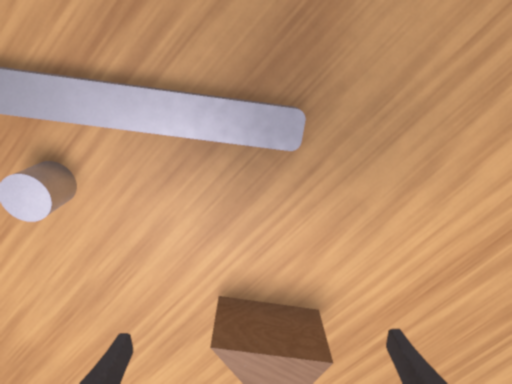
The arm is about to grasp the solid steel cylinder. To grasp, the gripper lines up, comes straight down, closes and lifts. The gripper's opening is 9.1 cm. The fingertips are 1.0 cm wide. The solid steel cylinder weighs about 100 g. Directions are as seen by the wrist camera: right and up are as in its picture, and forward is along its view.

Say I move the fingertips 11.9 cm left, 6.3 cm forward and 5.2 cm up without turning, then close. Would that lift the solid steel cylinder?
Yes
